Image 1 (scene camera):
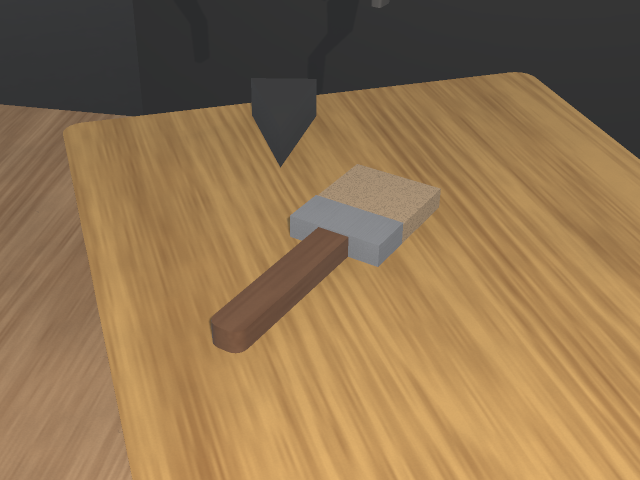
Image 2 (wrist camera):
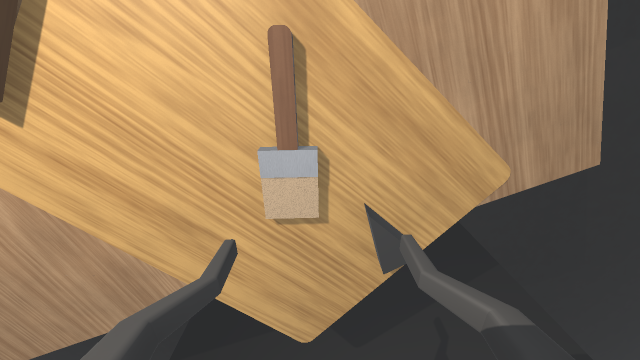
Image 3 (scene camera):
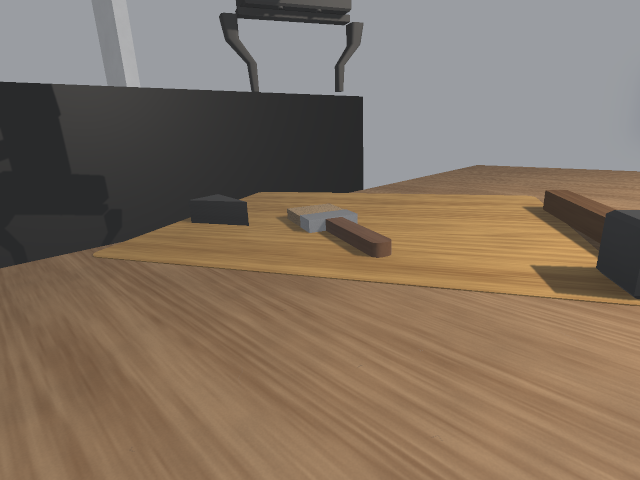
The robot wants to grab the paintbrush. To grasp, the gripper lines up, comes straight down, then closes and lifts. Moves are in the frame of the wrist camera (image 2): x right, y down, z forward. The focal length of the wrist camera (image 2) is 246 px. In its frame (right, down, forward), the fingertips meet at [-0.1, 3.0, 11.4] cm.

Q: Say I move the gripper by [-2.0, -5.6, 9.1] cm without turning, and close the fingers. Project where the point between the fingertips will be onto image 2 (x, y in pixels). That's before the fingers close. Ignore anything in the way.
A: [295, 149]

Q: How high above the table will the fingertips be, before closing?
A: 2.5 cm

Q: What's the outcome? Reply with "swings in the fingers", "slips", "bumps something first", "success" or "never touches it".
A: never touches it
